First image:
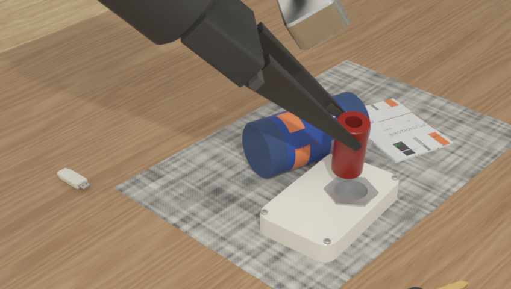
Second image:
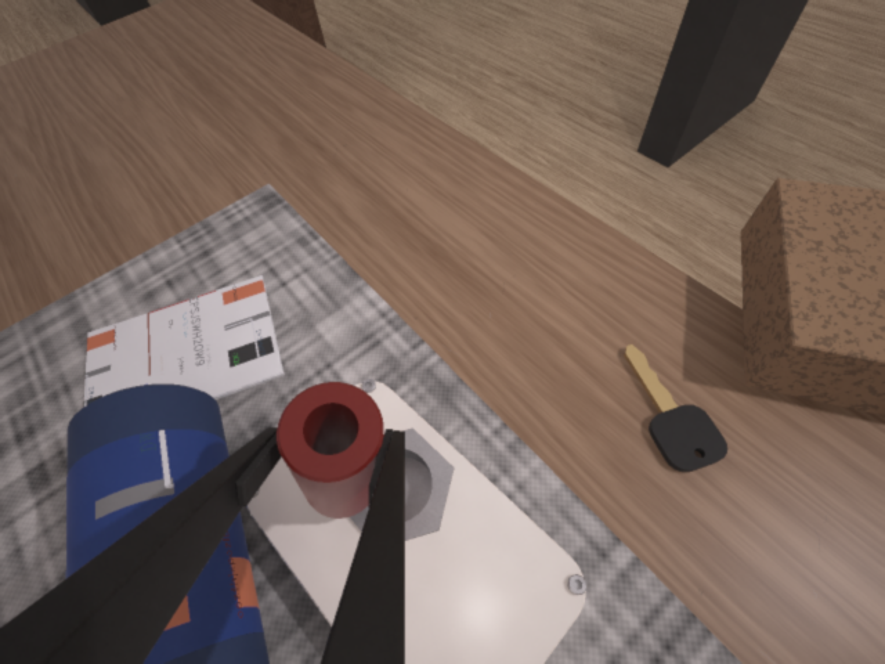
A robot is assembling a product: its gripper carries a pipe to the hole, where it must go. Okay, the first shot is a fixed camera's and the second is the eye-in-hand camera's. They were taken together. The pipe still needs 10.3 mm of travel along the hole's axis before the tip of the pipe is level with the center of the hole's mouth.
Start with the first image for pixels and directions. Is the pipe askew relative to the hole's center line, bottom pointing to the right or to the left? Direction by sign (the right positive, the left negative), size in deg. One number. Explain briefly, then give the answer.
Bottom at (346, 167)
50 mm back along its center line: (353, 123)
If it were straight, that would be at (351, 115)
The difference has a component of 3.1 px to the right
At about 1.29 px/mm, that's 3.1 / 1.29 = 2.4 mm
Its back end leans asin(2.4 / 50) = 3° that way, so its bottom points to the left
Answer: -3
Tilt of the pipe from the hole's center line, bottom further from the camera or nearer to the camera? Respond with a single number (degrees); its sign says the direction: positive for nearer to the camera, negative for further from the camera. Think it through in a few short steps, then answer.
If it were straight, the pipe would be seen about 56° from end-on
It's seen about 44° from end-on
Its back end leans 56 - 44 = 12° nearer to the camera, so its bottom points further from the camera
Answer: -12
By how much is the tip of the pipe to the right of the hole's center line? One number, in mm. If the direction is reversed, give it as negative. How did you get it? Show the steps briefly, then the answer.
Bottom at (346, 167), hole at (351, 189)
Gap along the axis ≈ 10.3 mm
Pushed straight in, it lands at (346, 177)
Its miss has a component of 6.0 px to the left
Scale that way ≈ 1.23 px/mm
Offset = 6.0 / 1.23 = 4.9 mm
Answer: -4.9
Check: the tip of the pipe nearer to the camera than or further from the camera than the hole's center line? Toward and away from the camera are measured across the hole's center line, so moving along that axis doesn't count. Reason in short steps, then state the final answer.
The first image: bottom at (346, 167), hole at (351, 189)
The second image: bottom at (341, 478), hole at (395, 484)
Let g be the gap along the axis, d the offset away from the first image's camera, and s the offset to the right in the first image
s ≈ -4.9 mm
In the first image it looks 18.0 mm out along the axis: 0.81 g + 0.59 d = 18.0
In the second image it looks -14.1 mm across the axis (right is positive): -0.62 d + 0.78 s = -14.1
Solving: g = 10.1 mm, d = 16.6 mm
Answer: further
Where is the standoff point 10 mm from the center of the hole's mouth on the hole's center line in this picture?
(351, 179)
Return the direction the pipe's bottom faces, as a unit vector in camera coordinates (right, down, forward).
[-0.03, 0.71, 0.70]
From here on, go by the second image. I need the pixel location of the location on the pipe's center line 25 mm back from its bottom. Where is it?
(337, 458)
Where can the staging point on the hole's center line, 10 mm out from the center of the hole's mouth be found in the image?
(391, 477)
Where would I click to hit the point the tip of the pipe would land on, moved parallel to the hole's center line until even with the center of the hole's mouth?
(349, 485)
